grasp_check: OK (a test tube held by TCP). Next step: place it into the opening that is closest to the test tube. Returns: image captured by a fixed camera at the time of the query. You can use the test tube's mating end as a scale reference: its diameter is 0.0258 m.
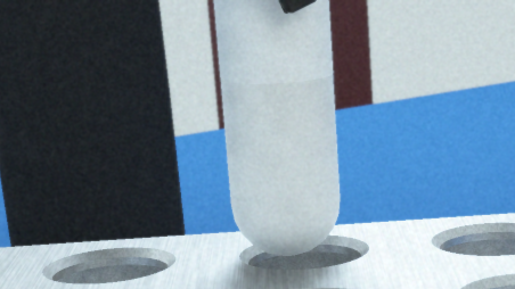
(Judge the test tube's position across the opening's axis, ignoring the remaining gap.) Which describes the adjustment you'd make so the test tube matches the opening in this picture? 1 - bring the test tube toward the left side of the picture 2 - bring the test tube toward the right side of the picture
2

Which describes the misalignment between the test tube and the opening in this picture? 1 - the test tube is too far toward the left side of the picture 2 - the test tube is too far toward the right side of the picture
1
